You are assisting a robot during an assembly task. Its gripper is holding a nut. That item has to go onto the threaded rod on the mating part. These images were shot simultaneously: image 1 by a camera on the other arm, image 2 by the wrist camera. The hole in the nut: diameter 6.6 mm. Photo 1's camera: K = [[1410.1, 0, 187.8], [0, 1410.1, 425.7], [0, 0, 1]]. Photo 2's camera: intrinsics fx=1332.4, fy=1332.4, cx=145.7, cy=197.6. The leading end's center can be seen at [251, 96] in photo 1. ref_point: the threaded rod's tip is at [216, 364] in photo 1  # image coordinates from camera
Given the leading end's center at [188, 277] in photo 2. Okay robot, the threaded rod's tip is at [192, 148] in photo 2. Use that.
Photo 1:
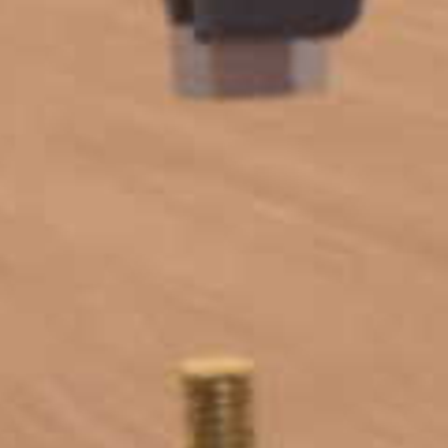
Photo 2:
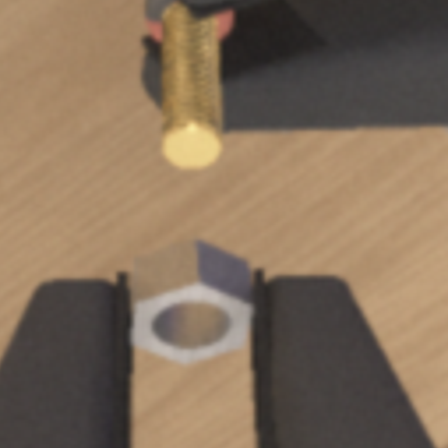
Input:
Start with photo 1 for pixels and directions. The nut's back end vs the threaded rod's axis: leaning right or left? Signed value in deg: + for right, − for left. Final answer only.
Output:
-1

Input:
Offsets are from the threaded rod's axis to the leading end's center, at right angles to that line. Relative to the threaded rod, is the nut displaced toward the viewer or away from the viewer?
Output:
Away from the viewer

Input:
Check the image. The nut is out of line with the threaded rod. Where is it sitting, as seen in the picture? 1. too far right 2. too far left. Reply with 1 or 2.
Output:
1

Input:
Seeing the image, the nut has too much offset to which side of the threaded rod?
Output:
The right

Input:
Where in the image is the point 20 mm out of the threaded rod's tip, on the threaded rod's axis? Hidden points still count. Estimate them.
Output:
[206, 85]

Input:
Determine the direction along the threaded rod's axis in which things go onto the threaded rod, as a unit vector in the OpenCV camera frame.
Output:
[0.04, 0.97, 0.24]

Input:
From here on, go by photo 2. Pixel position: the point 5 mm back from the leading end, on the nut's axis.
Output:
[191, 324]

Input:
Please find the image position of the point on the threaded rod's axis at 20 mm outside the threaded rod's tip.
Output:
[195, 309]

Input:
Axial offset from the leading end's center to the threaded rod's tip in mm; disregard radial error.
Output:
19.2 mm

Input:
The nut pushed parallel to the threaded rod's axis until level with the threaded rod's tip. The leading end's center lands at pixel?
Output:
[185, 124]

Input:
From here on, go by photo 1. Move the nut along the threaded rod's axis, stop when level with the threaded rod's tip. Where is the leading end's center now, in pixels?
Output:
[258, 360]

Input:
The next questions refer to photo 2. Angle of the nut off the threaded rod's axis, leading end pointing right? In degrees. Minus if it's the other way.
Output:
-2
